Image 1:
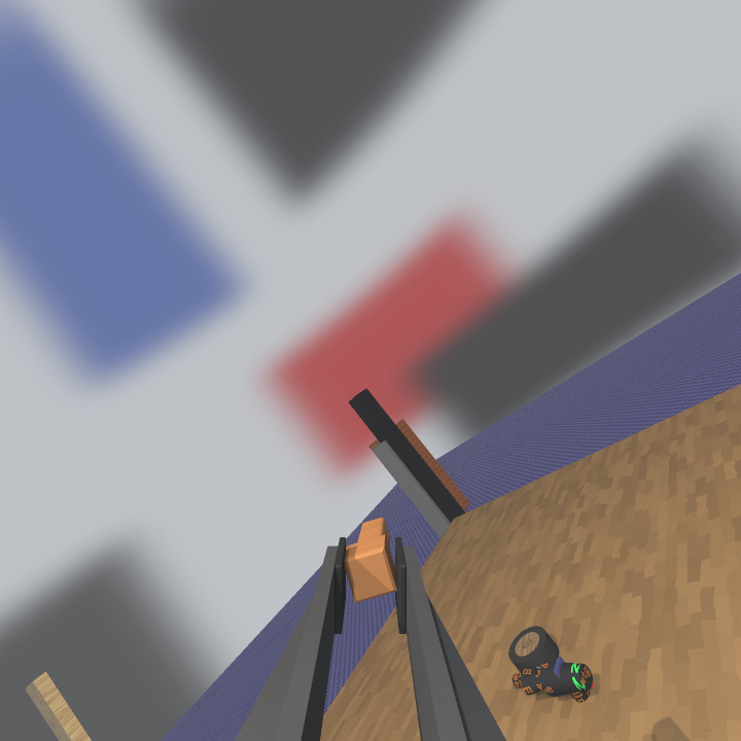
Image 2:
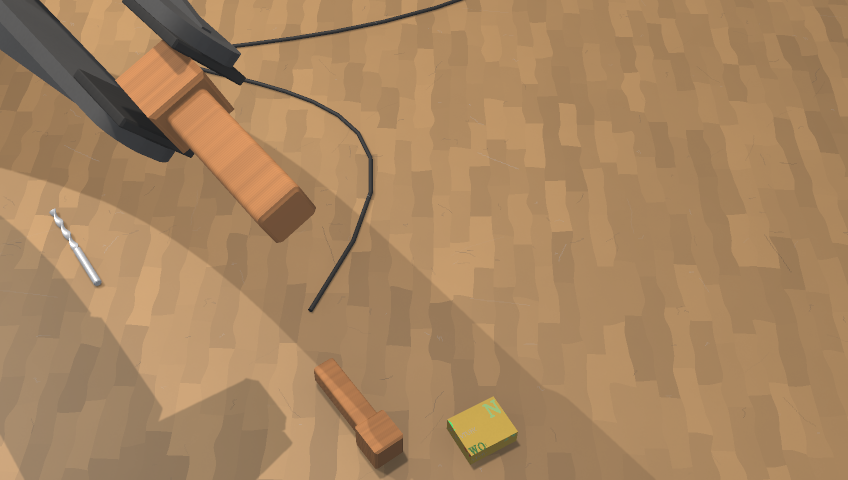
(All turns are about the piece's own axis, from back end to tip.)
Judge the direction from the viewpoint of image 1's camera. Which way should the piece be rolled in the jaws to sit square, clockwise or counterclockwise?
Clockwise

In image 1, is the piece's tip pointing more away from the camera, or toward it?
Away
